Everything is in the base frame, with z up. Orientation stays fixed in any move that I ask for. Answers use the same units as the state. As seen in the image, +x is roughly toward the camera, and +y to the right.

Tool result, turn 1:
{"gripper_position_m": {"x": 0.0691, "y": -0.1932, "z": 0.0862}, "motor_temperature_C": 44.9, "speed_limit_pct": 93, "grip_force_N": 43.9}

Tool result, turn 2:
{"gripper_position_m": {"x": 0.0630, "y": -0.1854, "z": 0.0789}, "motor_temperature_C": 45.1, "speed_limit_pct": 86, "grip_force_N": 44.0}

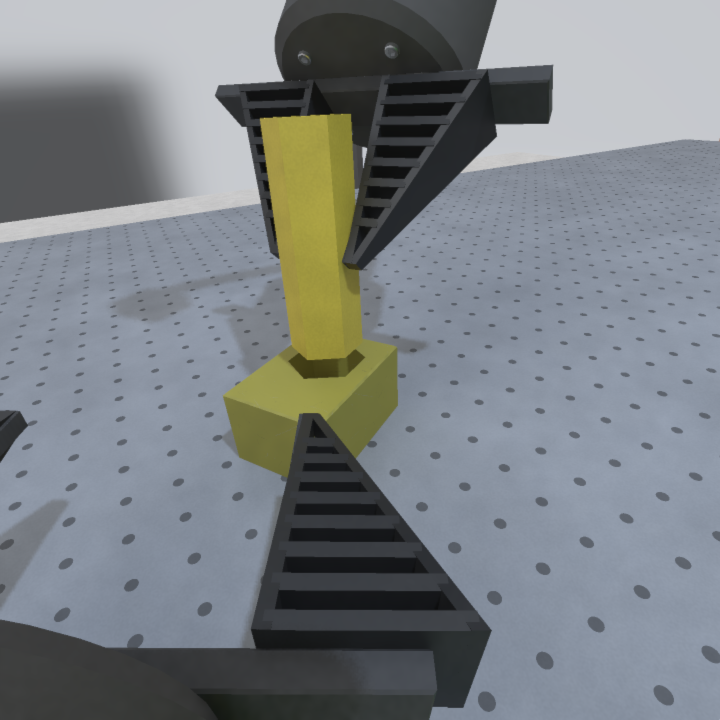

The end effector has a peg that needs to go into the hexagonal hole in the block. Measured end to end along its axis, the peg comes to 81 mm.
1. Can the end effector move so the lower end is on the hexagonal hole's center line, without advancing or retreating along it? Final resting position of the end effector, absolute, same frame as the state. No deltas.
{"x": 0.0575, "y": -0.1867, "z": 0.0789}
